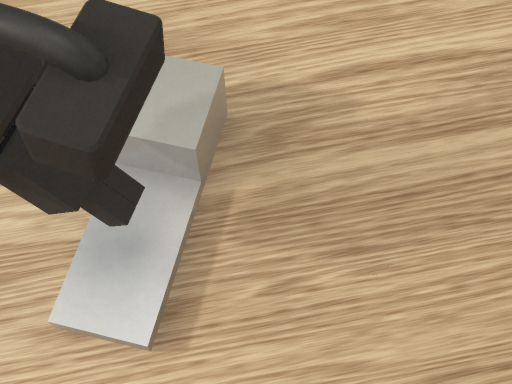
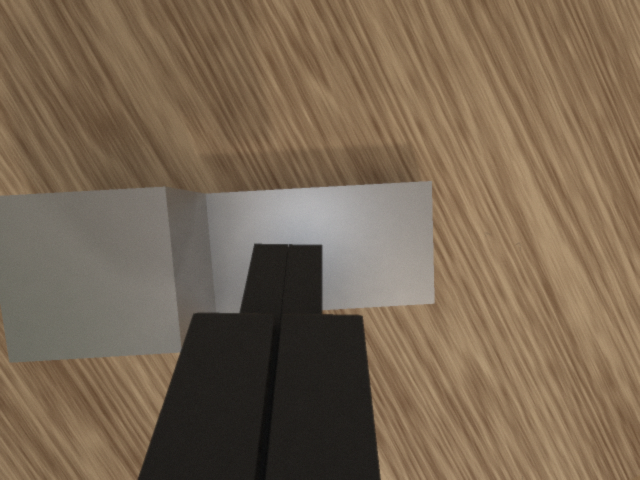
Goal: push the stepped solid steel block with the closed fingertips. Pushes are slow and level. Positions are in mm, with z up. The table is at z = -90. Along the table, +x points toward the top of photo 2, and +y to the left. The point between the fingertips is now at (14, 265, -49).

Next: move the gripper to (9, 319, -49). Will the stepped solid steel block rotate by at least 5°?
No
